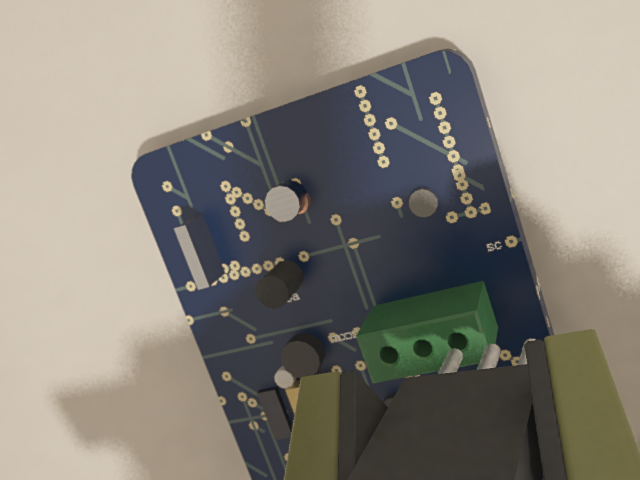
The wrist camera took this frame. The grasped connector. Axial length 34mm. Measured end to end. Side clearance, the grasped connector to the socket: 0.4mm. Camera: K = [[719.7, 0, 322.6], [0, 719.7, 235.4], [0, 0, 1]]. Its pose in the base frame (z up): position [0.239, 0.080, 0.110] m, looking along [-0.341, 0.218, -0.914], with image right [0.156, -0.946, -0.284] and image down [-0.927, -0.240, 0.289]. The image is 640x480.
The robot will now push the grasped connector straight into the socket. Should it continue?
No. Tilt the grasped connector's back end 4.9 deg to the right and 2.6 deg toward the viewer, pivoting on its tip. Shift the grasped connector 9.1 mm to the left and 5.0 mm away from the viewer. Then guide it straight in.

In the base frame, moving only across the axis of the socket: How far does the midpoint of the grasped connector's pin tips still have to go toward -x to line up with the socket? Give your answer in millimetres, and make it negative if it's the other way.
4.9

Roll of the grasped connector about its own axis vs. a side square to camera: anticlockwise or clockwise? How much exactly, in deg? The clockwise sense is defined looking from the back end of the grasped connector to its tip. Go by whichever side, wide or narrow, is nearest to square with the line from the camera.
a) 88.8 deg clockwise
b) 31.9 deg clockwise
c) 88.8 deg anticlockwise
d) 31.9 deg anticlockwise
d

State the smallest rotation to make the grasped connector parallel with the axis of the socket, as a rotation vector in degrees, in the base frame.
[5, 3, 0]

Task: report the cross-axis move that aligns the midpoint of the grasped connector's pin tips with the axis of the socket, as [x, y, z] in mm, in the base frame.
[-4.9, 9.1, 0.0]

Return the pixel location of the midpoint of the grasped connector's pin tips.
[492, 350]

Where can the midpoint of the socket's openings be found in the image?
[422, 349]

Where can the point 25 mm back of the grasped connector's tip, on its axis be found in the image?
[451, 462]

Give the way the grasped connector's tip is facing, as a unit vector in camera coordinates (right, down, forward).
[0.37, -0.31, 0.88]

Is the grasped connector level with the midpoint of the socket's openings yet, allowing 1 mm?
no

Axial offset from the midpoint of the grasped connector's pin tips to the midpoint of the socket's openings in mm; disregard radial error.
4.5 mm

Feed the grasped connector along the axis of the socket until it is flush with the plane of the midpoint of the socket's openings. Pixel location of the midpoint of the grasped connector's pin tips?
[495, 336]

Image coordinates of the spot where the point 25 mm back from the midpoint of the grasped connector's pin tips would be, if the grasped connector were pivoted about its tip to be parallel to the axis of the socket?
[475, 461]
